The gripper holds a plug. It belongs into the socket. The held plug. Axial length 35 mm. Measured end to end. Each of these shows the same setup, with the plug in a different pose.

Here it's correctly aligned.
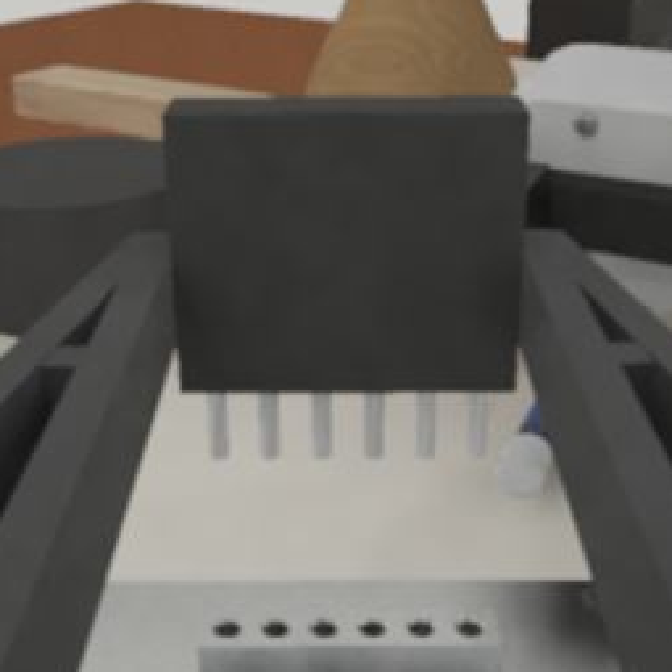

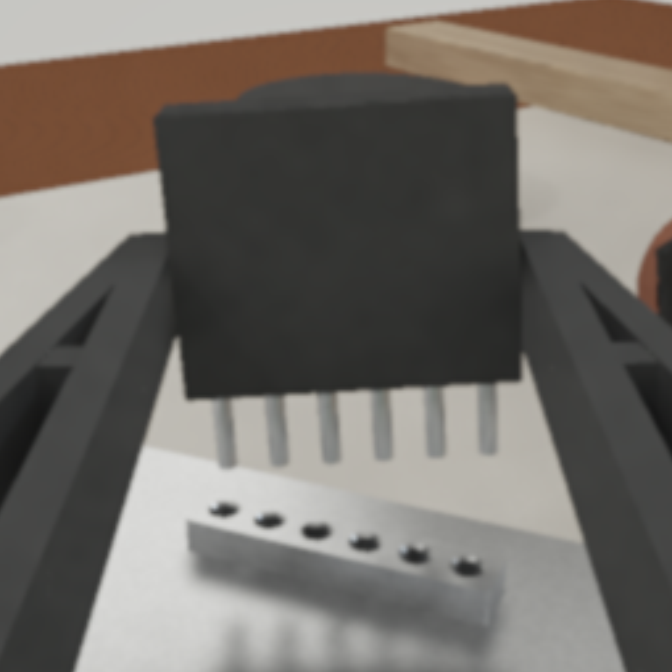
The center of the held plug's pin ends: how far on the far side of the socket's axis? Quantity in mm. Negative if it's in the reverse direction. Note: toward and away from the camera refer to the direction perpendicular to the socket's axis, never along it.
4
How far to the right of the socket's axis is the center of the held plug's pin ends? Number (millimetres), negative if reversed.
2
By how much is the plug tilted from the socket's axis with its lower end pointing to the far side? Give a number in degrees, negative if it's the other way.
-4
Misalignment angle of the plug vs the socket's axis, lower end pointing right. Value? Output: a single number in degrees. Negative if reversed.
3
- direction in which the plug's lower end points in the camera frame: [0.07, 0.95, 0.30]

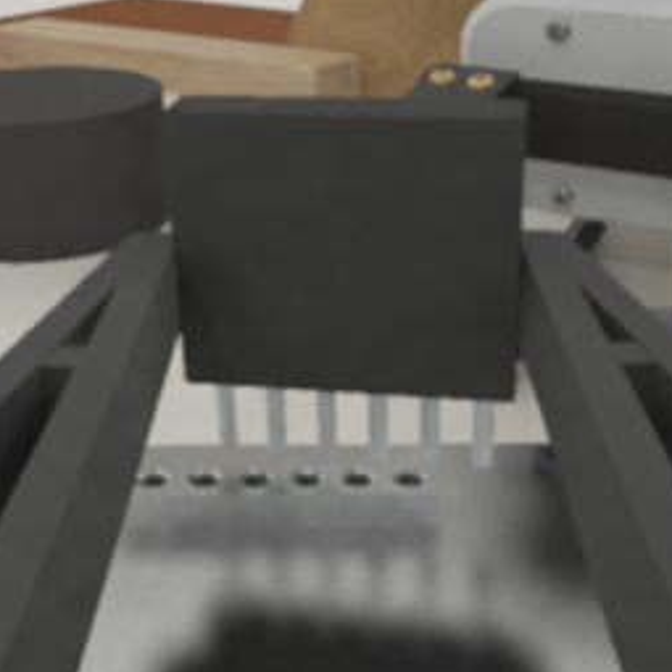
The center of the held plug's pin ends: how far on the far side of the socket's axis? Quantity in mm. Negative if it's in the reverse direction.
0
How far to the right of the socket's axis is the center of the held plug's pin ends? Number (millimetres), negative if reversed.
7
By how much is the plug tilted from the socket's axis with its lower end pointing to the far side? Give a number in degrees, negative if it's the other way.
1
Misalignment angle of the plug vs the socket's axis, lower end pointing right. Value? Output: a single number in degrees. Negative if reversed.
1
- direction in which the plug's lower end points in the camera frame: [0.03, 0.92, 0.39]

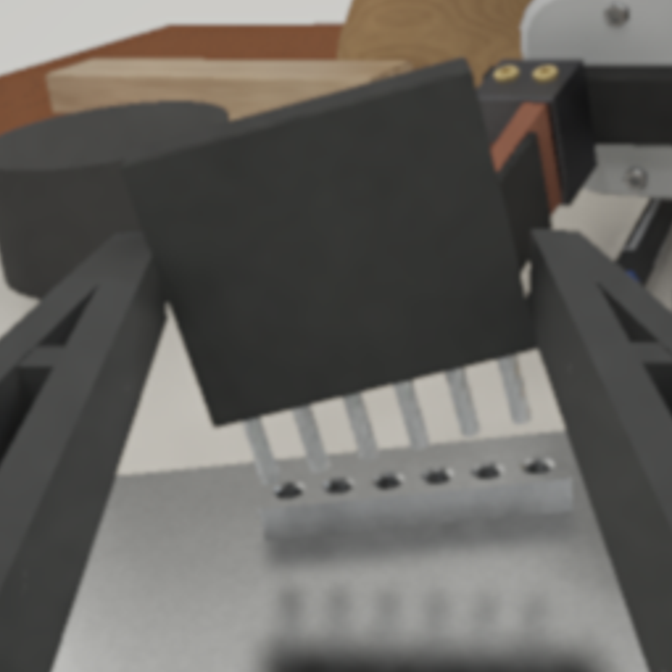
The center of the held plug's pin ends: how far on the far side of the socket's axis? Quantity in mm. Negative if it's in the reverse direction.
-3
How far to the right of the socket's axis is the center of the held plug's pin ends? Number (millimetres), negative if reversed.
-1
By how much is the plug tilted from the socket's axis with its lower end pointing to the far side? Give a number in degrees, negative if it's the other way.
-1
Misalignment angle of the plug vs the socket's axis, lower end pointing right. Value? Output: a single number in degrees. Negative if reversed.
9
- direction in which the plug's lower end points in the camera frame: [0.27, 0.90, 0.35]

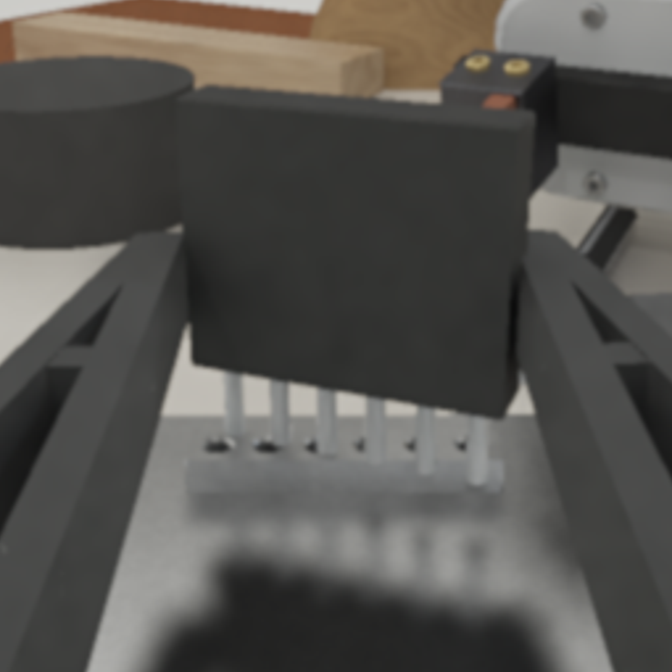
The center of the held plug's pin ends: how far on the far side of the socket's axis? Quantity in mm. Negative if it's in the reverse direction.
-2
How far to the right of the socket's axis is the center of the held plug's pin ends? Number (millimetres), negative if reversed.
1
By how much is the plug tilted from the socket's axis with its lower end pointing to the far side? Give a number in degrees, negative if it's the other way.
0
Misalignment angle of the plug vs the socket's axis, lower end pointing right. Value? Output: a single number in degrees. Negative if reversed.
0
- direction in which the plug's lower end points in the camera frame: [0.01, 0.93, 0.37]

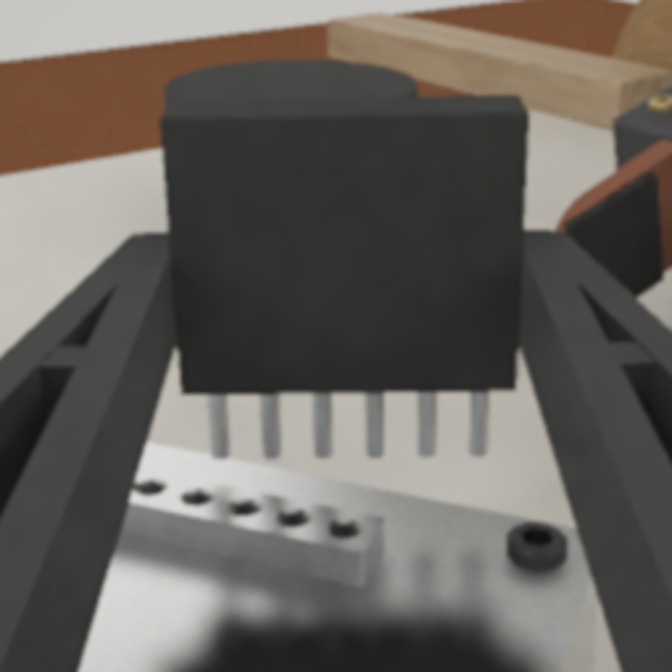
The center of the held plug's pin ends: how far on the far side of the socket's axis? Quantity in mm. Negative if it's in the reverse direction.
4
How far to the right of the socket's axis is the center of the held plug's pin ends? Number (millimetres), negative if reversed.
13
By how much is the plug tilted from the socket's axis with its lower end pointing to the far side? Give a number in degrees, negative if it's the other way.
1
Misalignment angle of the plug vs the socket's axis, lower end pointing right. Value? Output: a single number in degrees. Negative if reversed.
1
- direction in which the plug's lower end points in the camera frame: [0.02, 0.92, 0.39]

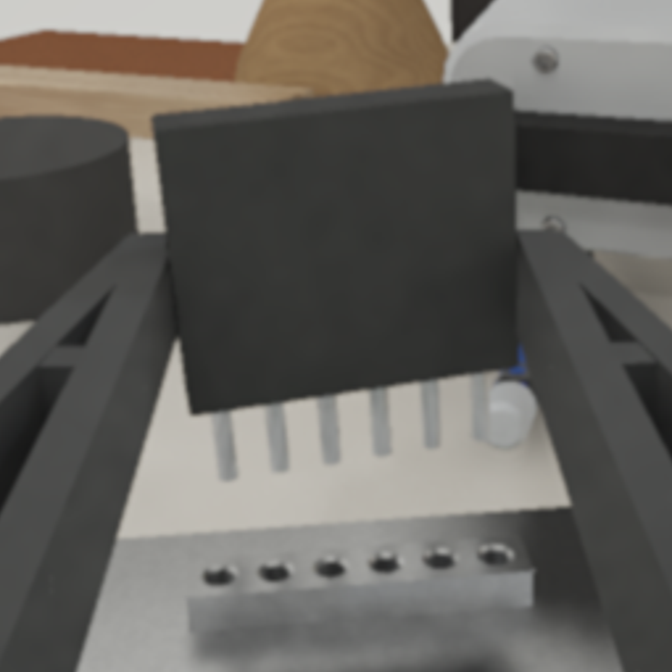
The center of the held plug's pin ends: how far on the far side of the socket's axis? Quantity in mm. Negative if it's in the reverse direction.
10
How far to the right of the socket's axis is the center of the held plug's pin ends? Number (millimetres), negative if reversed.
0
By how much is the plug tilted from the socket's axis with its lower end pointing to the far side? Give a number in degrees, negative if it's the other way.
-1
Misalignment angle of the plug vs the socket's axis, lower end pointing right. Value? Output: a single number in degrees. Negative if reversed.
2
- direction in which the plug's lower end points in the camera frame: [0.07, 0.94, 0.34]

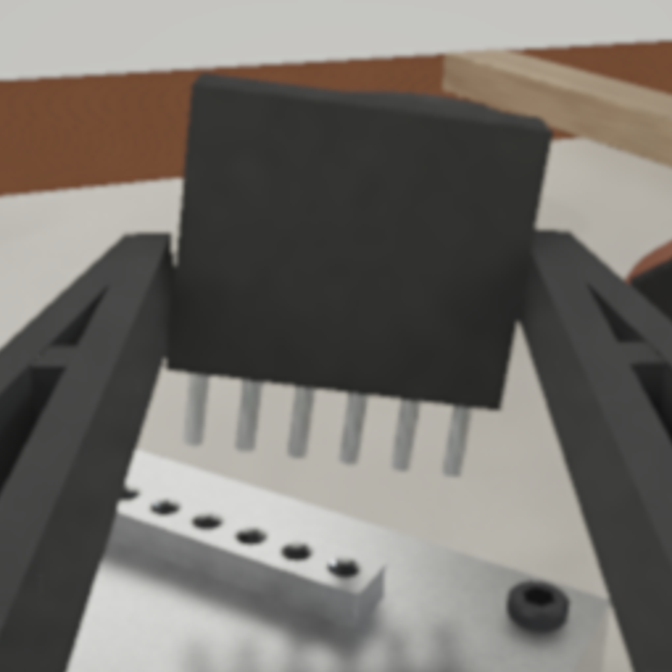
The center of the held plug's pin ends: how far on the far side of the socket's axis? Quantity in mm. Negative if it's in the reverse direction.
2
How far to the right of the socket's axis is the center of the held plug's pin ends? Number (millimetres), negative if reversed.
9
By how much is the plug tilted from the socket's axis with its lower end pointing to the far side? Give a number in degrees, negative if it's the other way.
-3
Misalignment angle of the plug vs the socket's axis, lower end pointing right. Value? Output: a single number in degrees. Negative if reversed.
-6
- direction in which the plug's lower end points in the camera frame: [-0.13, 0.94, 0.30]
